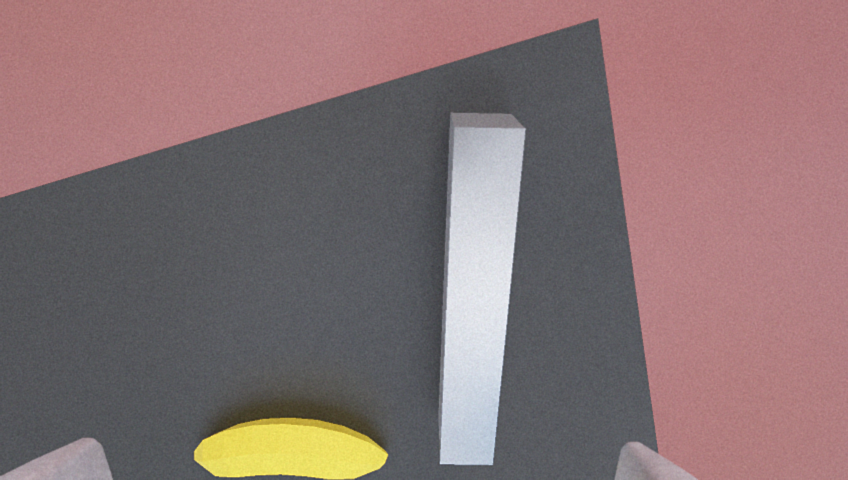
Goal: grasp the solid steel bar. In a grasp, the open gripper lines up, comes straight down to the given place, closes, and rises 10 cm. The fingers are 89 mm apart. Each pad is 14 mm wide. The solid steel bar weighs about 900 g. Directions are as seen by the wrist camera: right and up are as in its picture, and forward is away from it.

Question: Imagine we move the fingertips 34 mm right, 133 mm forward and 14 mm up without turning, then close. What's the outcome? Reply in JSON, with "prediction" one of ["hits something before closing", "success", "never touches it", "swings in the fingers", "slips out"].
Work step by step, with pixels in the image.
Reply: Open fingertips: (374, 298) and (578, 300)
Their height above the table: 12 mm
Way in: clear.
The fingers overlap it by 18 mm from their tips.
Width at the pads: 24 mm
Once gripped, the pads press on it head-on.
Weight: about 900 g
Center of mass: (473, 301), 1 mm horizontally from the middle of where it's gripped
The pads can hold that.
Answer: {"prediction": "success"}

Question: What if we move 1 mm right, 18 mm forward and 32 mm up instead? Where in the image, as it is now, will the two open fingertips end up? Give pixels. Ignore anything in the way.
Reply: (163, 278) and (587, 282)

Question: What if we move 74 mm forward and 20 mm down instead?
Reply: (252, 426) and (529, 428)

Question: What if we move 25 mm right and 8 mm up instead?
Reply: (251, 422) and (759, 426)
